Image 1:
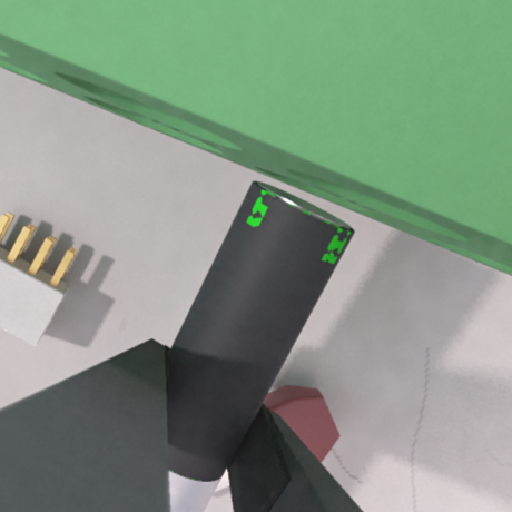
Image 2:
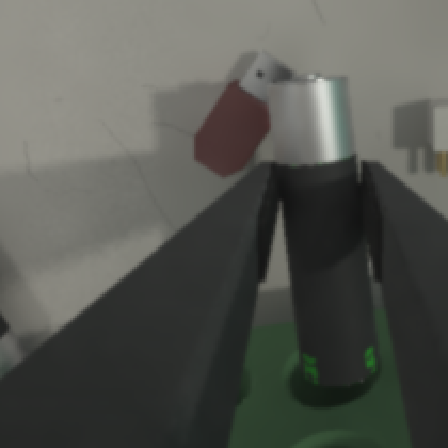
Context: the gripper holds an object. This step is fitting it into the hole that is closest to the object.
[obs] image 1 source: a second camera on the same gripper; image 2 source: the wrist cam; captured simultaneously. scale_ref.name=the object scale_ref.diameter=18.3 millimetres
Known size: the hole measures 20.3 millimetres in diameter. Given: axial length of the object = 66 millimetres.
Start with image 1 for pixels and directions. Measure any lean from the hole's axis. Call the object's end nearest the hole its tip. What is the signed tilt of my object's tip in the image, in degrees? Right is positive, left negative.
4°

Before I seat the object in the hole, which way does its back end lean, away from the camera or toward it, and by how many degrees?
Away from the camera, by 5 degrees.

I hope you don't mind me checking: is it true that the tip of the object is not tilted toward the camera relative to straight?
No

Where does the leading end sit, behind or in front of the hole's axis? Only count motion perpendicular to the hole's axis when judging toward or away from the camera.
In front

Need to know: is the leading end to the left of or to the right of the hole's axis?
Left
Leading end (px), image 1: [304, 204]
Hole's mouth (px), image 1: [322, 194]
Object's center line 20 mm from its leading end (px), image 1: [248, 312]
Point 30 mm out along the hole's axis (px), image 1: [251, 360]
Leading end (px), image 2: [340, 362]
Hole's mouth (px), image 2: [331, 368]
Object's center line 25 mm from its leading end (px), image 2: [327, 255]
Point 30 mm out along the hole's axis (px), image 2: [308, 249]
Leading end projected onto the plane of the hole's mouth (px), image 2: [341, 372]
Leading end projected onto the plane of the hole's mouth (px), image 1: [311, 189]
